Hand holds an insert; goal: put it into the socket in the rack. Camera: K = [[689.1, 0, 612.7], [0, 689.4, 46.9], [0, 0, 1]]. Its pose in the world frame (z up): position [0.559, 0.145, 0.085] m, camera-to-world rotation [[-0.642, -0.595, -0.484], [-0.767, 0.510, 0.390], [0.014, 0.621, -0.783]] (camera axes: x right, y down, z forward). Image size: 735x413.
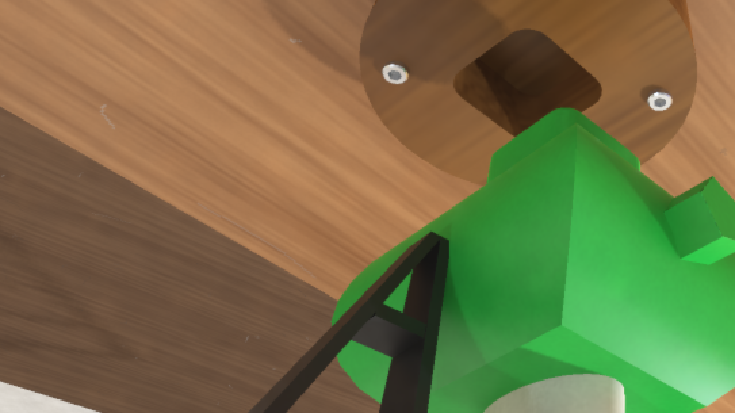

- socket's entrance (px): [528, 88]
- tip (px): [565, 158]
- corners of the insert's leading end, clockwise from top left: [487, 156], [566, 101], [643, 161], [565, 209]
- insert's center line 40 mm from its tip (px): [553, 351]
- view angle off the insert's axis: 47 degrees
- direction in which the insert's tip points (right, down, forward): [-0.01, -0.61, 0.79]
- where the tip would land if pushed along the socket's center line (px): [569, 92]
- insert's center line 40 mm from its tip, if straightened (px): [555, 352]

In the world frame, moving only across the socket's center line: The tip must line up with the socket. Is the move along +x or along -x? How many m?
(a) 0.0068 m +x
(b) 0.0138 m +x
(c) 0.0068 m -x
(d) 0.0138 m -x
a

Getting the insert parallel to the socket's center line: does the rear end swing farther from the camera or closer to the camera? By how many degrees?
0 degrees

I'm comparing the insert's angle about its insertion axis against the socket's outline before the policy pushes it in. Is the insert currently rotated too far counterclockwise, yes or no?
Yes.

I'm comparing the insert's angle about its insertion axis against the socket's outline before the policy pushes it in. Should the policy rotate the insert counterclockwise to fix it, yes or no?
No.

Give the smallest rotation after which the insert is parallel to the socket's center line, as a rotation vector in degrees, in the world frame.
[0, -1, 0]

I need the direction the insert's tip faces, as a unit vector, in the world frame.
[-0.01, 0.00, -1.00]

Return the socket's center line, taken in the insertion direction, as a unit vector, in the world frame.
[0.00, 0.00, -1.00]

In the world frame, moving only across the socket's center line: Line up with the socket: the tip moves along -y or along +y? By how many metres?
+y, 0.0062 m

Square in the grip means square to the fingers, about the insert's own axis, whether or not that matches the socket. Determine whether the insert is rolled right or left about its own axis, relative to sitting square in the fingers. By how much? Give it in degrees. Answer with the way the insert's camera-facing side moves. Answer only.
0 degrees
